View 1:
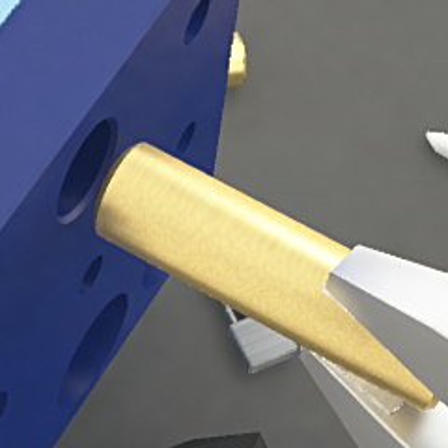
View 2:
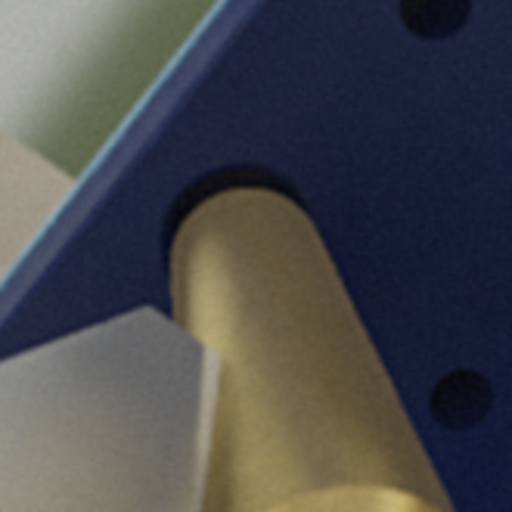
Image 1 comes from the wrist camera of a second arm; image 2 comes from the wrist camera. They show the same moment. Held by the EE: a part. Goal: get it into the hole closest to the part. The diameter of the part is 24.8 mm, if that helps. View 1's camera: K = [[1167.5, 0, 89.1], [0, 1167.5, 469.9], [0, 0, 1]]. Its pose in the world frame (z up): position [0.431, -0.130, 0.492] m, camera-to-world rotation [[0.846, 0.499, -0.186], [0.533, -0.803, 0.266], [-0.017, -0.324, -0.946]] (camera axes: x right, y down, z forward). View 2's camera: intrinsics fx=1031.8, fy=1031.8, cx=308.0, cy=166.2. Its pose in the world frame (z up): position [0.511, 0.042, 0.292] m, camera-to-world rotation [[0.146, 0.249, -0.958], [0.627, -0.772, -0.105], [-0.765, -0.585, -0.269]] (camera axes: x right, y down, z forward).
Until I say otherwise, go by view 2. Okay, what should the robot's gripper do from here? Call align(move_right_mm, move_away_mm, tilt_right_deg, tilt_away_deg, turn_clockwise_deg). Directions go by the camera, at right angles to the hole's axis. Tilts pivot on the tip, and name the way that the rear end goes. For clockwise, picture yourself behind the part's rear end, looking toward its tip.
align(0.0, 0.0, 0, 0, 0)
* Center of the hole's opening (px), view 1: (87, 171)
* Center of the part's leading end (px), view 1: (115, 186)
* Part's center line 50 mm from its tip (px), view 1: (294, 281)
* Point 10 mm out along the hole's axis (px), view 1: (122, 189)
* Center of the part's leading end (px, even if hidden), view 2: (245, 257)
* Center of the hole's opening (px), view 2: (241, 241)
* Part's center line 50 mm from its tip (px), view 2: (282, 394)
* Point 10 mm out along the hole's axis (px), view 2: (246, 260)
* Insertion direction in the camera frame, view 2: [-0.15, -0.25, 0.96]
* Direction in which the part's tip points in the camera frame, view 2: [-0.15, -0.25, 0.96]
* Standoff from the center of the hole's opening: 8 mm
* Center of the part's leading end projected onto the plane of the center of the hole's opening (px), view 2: (241, 241)
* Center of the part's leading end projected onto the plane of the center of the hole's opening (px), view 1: (87, 171)
